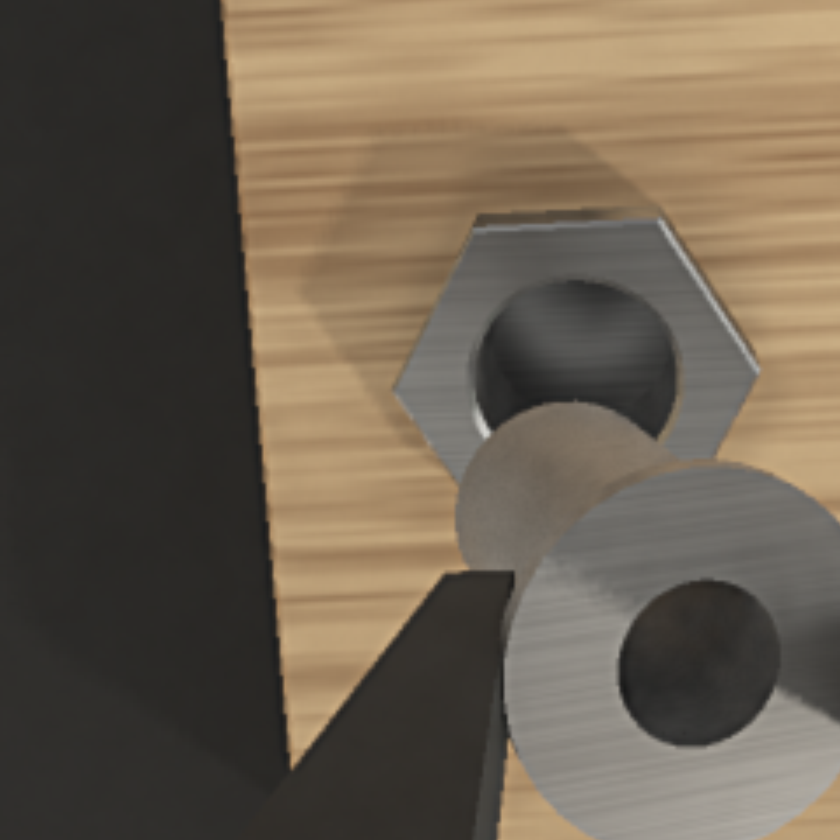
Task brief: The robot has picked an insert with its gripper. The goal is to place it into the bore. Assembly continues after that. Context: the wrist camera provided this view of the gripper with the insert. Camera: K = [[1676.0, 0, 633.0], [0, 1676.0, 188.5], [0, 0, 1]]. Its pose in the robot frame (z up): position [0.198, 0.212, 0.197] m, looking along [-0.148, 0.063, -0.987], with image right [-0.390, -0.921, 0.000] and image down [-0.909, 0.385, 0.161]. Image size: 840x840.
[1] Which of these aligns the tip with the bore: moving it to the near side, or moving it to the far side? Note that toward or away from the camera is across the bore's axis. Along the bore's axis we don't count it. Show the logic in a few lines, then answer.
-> Tip at (564, 510), bore at (575, 381)
Gap along the axis ≈ 24.4 mm
Pushed straight in, it lands at (575, 416)
Its miss has a component of 34.1 px to the far side
Scale that way ≈ 10.74 px/mm
Offset = 34.1 / 10.74 = 3.2 mm
So: near side

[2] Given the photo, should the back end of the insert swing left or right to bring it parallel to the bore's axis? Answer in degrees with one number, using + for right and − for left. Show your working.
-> Tip at (564, 510)
30 mm back along its center line: (681, 643)
If it were straight, that would be at (543, 691)
The difference has a component of 132.0 px right
At about 17.11 px/mm, that's 132.0 / 17.11 = 7.7 mm
Its back end leans asin(7.7 / 30) = 15° that way, so its tip points left
So: -15

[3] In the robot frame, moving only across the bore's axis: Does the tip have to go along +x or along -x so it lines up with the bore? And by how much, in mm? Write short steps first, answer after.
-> Move right ≈ -0.4 mm, along [-0.50, -0.87, 0.00]
Move to the far side ≈ -3.2 mm, along [-0.87, 0.50, 0.00]
x: -0.4 × -0.5 + -3.2 × -0.87 = 3.0 mm
So: +x, 3.0 mm

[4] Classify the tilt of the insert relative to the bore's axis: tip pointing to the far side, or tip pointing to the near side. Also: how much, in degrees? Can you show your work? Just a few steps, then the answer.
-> Tip at (564, 510)
30 mm back along its center line: (681, 643)
If it were straight, that would be at (543, 691)
The difference has a component of 54.6 px to the near side
At about 16.12 px/mm, that's 54.6 / 16.12 = 3.4 mm
Its back end leans asin(3.4 / 30) = 7° that way, so its tip points to the far side
So: far side, 7°

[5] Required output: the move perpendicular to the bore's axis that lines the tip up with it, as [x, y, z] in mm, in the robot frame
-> [2.9, -1.3, 0.0]

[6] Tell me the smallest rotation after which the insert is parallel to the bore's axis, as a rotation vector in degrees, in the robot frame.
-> [-16, 2, 0]

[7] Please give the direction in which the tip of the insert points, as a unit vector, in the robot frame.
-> [0.03, 0.28, -0.96]
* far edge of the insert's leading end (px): (554, 619)
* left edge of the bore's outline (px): (474, 369)
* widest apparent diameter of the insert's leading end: 224 px
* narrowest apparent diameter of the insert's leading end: 207 px
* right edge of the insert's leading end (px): (669, 516)
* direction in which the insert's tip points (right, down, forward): [-0.27, -0.07, 0.96]
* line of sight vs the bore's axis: 16°
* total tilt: 16°
